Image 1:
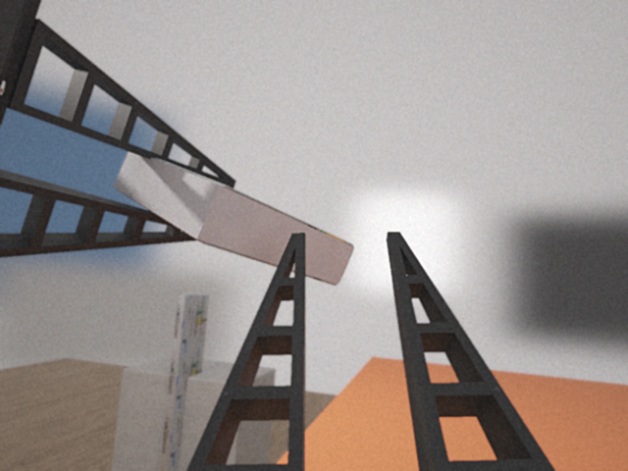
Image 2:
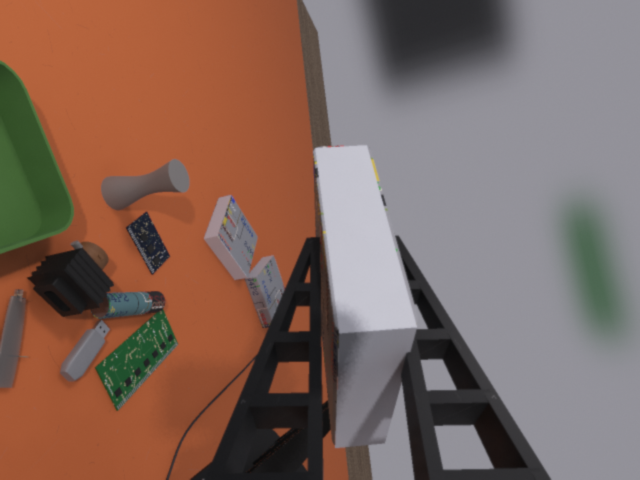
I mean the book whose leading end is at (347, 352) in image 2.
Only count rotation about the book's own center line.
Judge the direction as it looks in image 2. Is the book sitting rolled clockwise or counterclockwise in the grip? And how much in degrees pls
Counterclockwise, 4°
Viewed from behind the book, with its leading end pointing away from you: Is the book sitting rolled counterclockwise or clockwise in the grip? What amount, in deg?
Counterclockwise, 4°
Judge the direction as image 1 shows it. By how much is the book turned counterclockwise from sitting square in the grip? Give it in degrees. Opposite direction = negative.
-4
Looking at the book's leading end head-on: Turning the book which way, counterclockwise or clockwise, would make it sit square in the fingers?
Counterclockwise
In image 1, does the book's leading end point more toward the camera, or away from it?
Toward
